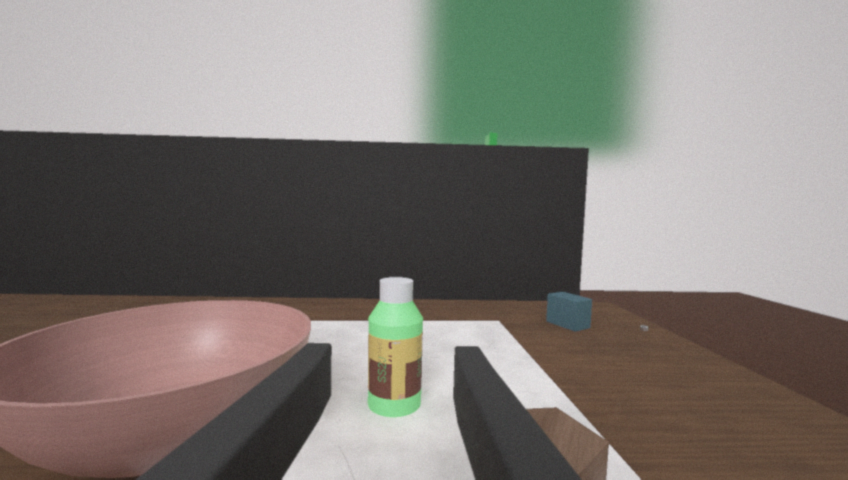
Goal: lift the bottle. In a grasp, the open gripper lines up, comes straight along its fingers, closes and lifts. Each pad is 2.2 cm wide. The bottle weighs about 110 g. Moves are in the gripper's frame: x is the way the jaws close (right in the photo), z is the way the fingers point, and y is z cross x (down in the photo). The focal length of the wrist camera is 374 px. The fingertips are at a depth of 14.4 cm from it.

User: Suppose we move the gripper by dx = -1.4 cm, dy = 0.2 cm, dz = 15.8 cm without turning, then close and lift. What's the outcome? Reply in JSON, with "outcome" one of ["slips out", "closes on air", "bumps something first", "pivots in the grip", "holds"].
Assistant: {"outcome": "closes on air"}

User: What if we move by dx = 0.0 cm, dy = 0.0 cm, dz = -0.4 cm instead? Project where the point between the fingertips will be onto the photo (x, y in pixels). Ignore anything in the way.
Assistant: (392, 375)

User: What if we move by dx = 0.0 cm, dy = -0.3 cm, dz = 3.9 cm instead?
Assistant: (399, 331)
